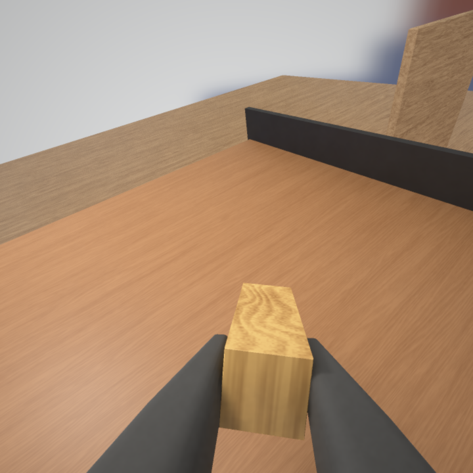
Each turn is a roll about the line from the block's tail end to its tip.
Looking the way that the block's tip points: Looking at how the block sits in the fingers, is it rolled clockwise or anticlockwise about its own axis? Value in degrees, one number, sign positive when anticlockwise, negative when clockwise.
-5
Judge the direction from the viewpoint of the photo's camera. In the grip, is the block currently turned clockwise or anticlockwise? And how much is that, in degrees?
Clockwise, 5°
